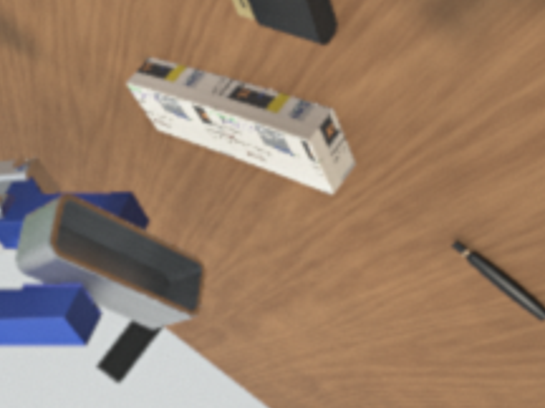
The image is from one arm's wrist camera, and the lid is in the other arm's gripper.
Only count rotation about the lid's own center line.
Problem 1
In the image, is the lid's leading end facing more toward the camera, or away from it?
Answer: toward
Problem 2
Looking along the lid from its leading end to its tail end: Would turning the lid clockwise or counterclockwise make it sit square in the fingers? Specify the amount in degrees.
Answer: clockwise, 17°
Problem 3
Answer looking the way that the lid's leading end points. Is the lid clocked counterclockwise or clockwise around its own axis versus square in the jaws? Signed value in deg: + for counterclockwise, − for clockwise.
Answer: -17
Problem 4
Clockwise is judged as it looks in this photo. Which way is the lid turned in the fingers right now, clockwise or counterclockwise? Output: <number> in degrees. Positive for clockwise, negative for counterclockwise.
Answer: -17
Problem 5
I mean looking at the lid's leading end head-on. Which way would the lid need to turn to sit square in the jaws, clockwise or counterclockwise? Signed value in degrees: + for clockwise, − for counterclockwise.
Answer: +17
